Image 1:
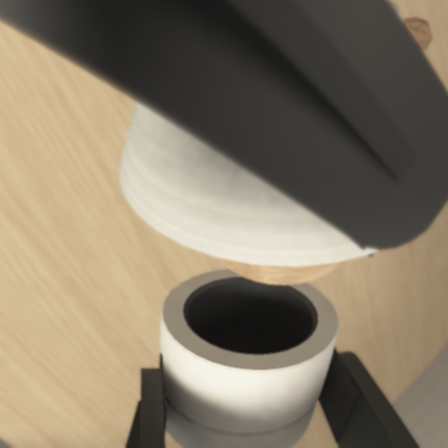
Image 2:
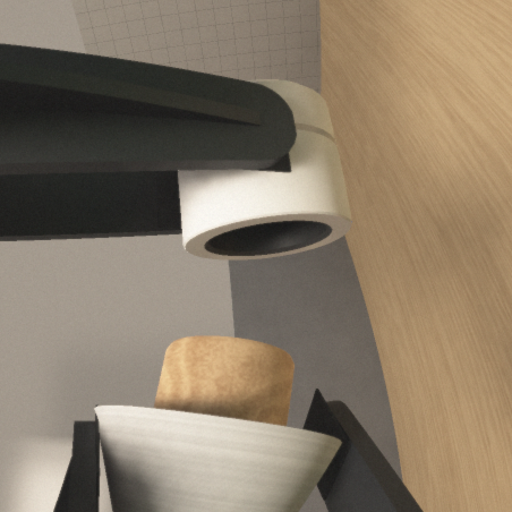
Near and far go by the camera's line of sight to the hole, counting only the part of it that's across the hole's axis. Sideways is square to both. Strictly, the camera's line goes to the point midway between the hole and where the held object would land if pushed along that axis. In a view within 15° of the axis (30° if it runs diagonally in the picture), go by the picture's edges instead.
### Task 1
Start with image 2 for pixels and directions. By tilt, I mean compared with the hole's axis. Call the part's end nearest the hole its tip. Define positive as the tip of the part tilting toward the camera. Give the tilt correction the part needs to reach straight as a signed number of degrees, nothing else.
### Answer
15

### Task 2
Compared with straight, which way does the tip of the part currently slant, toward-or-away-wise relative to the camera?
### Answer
Away from the camera

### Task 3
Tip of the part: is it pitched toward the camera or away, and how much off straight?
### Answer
Away, 15°

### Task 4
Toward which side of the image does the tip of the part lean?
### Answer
Right

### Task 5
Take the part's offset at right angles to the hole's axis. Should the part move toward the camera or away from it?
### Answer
away

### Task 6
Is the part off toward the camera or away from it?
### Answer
toward

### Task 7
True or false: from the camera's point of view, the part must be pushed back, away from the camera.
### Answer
True

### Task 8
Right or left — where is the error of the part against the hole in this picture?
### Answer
Left

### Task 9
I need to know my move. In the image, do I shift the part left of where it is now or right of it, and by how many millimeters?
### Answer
Right of it, 10 mm

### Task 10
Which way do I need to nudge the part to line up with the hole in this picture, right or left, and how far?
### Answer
Right, 10 mm
